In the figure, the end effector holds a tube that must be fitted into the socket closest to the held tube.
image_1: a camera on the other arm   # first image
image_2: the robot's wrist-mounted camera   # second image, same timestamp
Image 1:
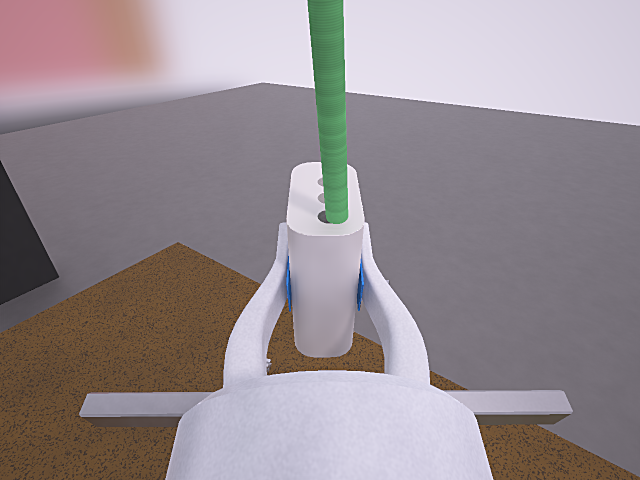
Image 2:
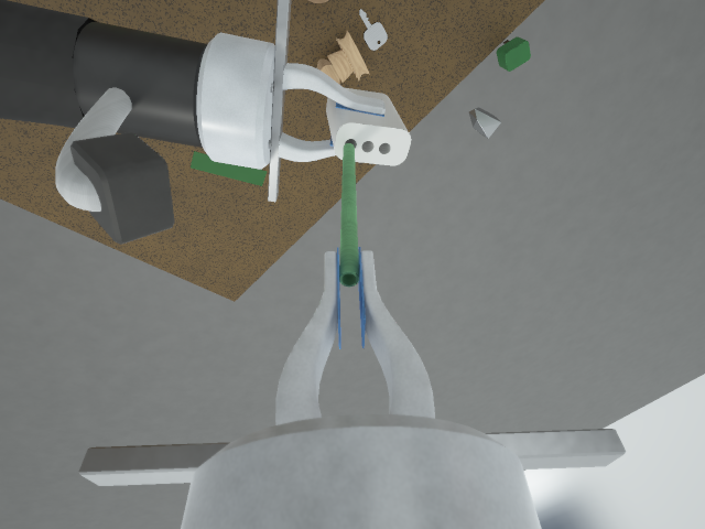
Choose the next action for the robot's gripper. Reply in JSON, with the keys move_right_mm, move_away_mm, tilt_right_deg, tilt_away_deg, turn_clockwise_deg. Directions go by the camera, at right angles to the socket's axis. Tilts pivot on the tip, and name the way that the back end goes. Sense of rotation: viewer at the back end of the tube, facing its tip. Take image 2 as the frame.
{"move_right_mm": 1.6, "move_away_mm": -1.7, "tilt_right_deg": 5, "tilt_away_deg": 8, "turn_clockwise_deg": 0}
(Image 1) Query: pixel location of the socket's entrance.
(329, 216)
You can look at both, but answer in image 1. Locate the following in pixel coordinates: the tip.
(337, 216)
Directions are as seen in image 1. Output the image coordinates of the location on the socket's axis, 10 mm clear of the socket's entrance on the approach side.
(330, 187)
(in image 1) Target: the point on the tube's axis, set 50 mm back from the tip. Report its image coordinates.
(327, 31)
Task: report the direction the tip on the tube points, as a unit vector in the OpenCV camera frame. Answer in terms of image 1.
[0.07, 0.68, 0.73]
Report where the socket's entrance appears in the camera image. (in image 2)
(350, 144)
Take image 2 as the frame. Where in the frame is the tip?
(348, 148)
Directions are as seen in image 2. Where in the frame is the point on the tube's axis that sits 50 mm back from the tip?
(348, 185)
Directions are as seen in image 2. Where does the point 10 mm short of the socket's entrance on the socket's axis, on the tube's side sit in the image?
(352, 152)
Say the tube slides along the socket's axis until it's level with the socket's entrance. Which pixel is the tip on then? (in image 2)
(348, 148)
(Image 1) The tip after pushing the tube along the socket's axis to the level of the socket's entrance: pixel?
(337, 218)
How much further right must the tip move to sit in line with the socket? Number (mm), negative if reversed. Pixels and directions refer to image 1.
-2
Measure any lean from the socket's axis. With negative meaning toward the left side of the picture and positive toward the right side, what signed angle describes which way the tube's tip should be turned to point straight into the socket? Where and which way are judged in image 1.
-4°
